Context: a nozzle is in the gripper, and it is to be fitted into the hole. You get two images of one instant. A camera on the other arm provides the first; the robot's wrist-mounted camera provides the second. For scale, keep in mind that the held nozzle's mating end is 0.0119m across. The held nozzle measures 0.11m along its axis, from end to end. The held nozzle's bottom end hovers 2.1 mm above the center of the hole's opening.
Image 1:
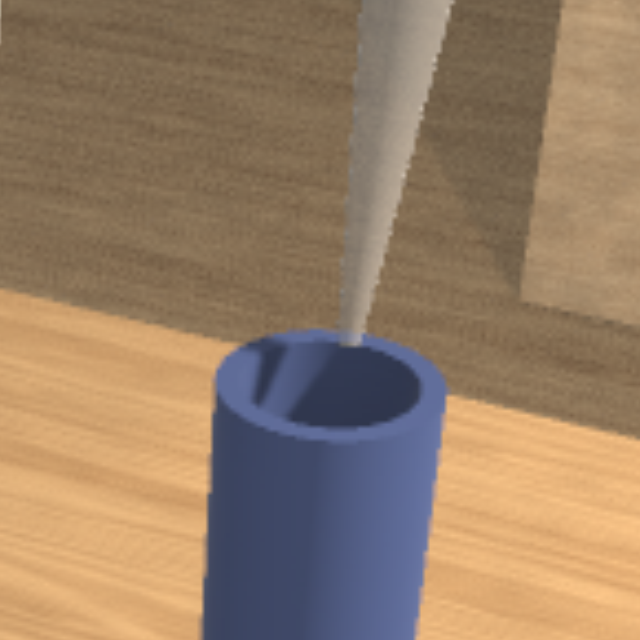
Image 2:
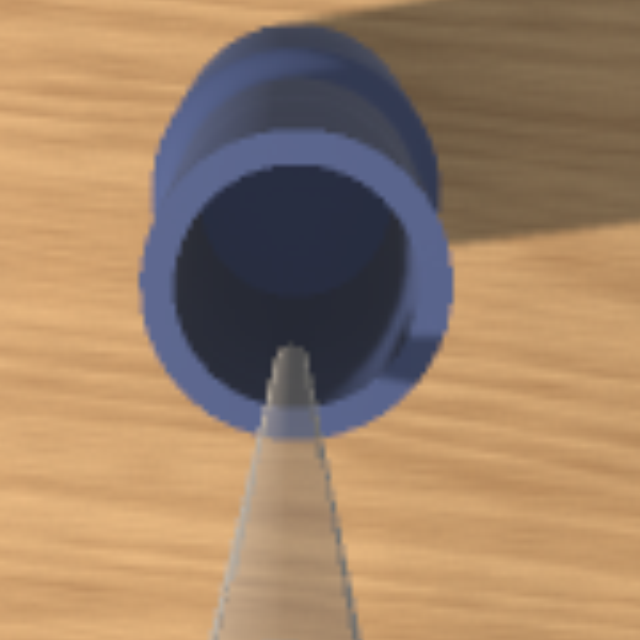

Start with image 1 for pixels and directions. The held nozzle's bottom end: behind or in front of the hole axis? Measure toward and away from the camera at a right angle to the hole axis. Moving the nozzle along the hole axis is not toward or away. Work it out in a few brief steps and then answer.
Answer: Tip at (348,344), hole at (330,383)
Gap along the axis ≈ 2.1 mm
Pushed straight in, it lands at (346,362)
Its miss has a component of 22.2 px away from the viewer
Scale that way ≈ 4.5 px/mm
Offset = 22.2 / 4.5 = 4.9 mm
Final answer: behind

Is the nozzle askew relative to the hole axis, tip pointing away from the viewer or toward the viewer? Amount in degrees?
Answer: toward, 16 deg

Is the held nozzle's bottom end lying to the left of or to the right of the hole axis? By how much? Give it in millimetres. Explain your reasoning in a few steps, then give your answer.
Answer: Tip at (348,344), hole at (330,383)
Gap along the axis ≈ 2.1 mm
Pushed straight in, it lands at (346,362)
Its miss has a component of 14.1 px to the right
Scale that way ≈ 9.54 px/mm
Offset = 14.1 / 9.54 = 1.5 mm
Final answer: right, 1.5 mm

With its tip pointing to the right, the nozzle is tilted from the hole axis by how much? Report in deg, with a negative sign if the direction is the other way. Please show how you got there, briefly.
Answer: Tip at (348,344)
30 mm back along its center line: (397,50)
If it were straight, that would be at (374,66)
The difference has a component of 22.3 px to the right
At about 10.18 px/mm, that's 22.3 / 10.18 = 2.2 mm
Its rear end leans asin(2.2 / 30) = 4° that way, so its tip points to the left
Final answer: -4
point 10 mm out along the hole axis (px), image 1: (338,295)
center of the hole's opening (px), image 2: (296,288)
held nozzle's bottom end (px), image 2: (291,358)
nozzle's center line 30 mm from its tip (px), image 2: (287,577)
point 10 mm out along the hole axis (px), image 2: (296,311)
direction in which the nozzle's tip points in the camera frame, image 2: [0.02, -0.54, 0.84]
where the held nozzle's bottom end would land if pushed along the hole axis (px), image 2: (291,353)
